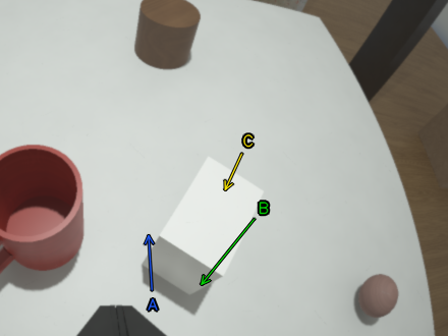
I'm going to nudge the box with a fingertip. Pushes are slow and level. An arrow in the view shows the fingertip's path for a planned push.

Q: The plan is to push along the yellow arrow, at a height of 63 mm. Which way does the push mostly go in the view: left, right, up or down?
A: down

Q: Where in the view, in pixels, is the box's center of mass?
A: (199, 230)

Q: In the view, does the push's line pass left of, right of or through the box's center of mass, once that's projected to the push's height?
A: Through it

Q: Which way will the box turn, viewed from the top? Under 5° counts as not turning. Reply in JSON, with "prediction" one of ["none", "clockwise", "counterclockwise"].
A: {"prediction": "none"}
